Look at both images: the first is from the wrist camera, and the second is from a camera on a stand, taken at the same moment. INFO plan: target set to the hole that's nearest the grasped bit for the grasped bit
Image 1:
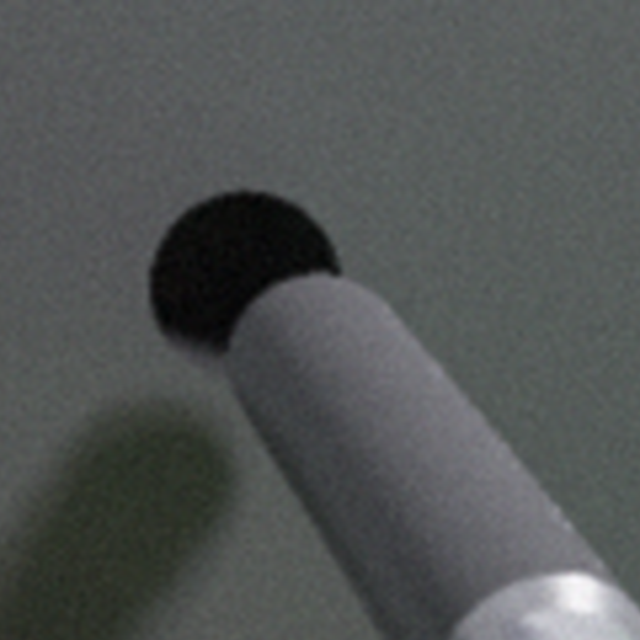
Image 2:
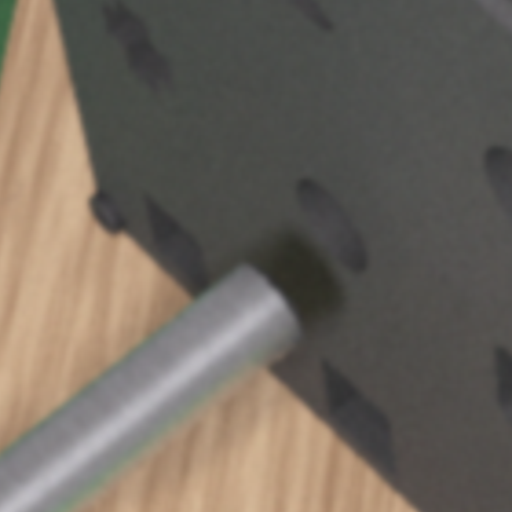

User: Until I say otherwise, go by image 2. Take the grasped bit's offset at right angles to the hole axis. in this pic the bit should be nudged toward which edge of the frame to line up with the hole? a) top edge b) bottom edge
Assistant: a

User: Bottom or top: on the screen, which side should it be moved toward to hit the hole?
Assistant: top

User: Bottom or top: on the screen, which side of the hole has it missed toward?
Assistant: bottom

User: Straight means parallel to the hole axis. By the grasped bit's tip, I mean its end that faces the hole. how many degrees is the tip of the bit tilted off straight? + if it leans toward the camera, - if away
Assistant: +5°

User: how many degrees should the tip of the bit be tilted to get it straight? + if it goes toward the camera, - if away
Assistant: -5°

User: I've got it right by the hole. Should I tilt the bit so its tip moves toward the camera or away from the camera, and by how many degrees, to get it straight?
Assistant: Tip away from the camera, 5°

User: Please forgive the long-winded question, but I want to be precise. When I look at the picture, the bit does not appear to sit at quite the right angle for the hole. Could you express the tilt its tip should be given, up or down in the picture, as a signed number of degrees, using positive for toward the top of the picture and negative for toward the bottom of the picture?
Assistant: -3°

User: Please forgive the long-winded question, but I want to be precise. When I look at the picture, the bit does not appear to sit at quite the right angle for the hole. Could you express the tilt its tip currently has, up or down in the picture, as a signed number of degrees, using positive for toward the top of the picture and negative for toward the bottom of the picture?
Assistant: +3°

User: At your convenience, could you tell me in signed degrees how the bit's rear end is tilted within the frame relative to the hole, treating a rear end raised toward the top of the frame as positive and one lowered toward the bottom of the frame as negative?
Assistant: -3°

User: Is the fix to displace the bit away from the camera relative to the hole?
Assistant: No

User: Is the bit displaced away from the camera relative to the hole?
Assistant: Yes

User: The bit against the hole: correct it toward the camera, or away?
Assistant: toward the camera
